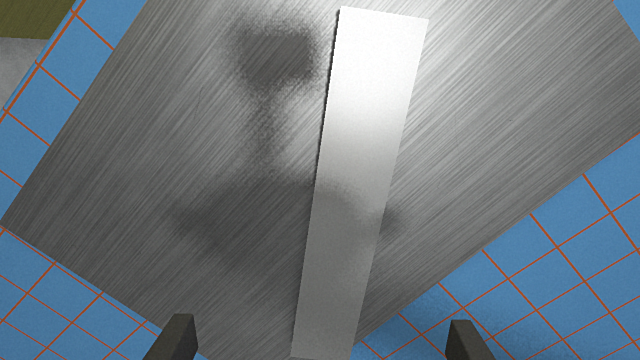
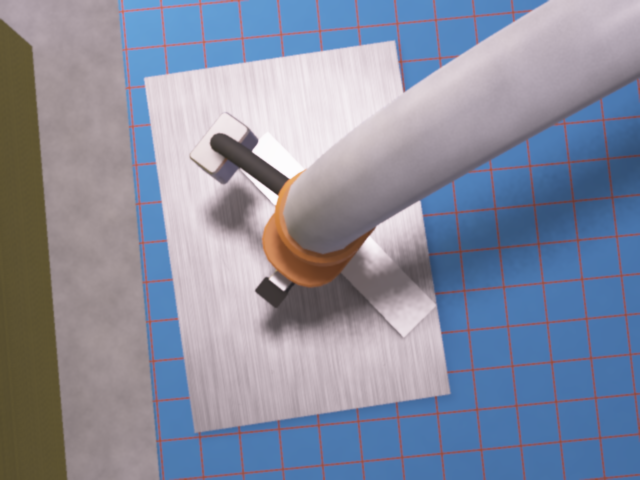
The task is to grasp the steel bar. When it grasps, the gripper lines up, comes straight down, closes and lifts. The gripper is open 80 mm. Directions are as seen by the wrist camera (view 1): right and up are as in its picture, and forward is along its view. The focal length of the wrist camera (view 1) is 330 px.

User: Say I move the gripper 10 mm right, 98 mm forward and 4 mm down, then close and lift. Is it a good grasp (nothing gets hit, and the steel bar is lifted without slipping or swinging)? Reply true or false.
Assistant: false

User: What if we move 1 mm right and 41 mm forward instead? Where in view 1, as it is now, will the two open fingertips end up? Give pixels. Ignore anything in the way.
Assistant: [232, 289] and [413, 293]

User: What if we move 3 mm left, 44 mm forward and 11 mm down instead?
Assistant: [227, 310] and [404, 314]

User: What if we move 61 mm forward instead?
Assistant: [241, 275] and [400, 279]

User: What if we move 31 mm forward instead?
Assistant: [223, 297] and [418, 301]
